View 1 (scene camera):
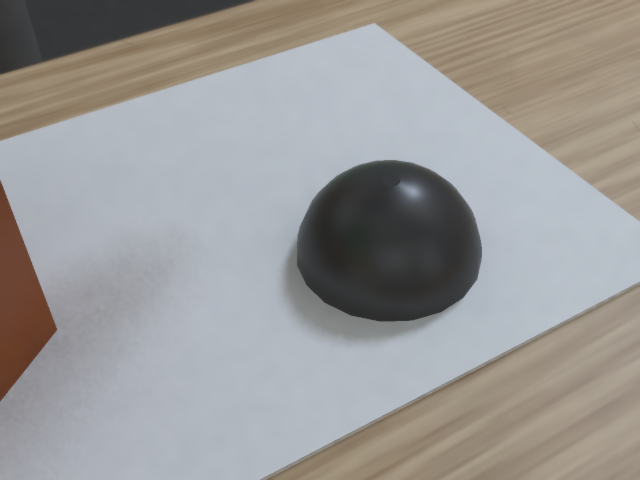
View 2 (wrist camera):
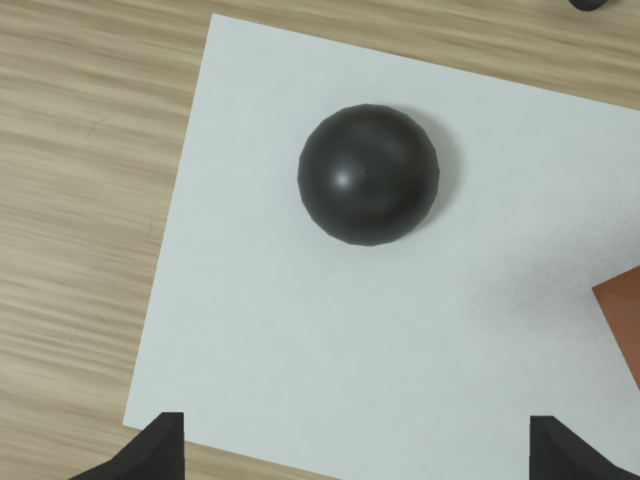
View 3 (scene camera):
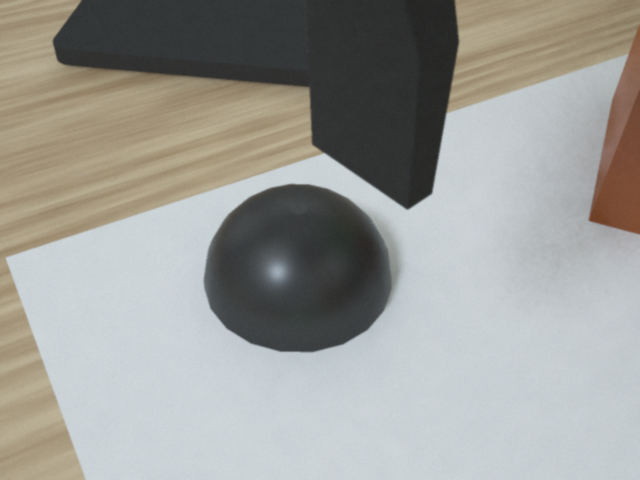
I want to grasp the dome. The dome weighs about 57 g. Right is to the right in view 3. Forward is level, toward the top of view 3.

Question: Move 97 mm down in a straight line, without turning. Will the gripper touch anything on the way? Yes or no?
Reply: No
